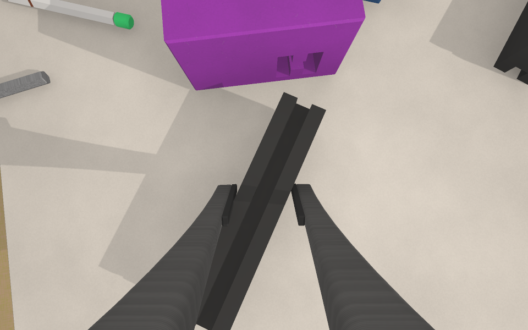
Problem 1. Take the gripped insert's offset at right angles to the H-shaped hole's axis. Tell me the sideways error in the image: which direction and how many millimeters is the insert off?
Left, 1 mm
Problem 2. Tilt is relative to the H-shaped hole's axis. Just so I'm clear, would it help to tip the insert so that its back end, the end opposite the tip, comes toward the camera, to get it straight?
No
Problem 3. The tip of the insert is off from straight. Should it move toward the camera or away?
toward
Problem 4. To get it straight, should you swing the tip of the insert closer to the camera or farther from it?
closer
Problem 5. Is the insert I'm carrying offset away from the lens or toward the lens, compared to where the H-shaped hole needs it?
It's offset away from the lens.
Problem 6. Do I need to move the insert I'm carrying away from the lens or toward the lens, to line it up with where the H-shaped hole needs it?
I need to move it toward the lens.
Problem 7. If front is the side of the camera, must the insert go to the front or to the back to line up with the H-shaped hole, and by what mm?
To the front, 2 mm.
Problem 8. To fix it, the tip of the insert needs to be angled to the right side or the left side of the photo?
It needs to be angled to the left side.
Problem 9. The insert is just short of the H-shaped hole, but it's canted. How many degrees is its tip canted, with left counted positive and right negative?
-30°
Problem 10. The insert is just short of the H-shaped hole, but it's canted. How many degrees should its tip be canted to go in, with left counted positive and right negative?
+30°
